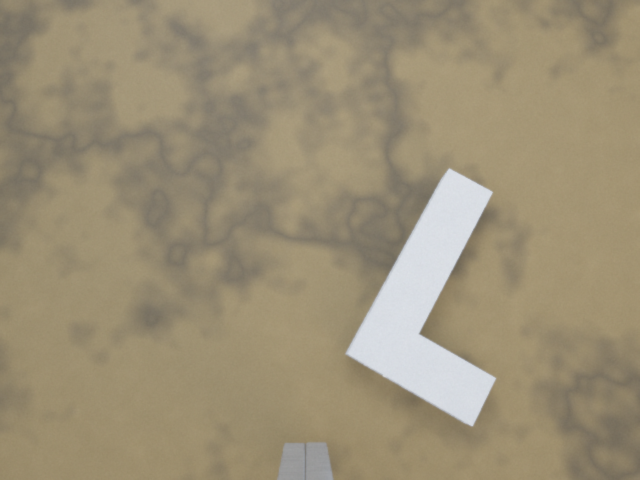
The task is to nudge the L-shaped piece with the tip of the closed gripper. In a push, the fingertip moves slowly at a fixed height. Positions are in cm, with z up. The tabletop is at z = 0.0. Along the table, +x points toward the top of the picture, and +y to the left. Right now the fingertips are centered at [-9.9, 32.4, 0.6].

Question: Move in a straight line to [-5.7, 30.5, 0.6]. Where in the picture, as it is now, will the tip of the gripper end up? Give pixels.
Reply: [362, 324]

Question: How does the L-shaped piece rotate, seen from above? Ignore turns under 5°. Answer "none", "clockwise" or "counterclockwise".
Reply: clockwise
